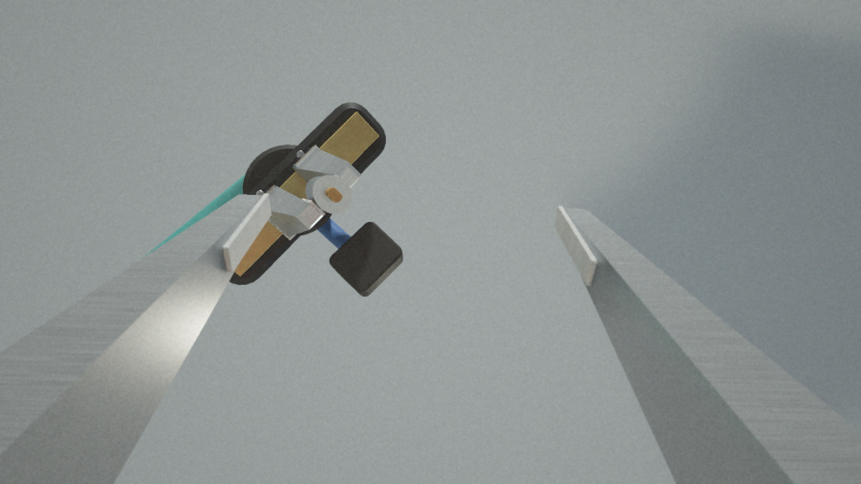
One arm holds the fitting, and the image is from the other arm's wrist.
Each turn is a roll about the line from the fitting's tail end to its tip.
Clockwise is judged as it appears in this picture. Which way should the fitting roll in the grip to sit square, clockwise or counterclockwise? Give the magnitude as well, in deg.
0°

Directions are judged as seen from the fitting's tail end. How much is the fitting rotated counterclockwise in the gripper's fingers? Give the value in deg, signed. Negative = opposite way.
0
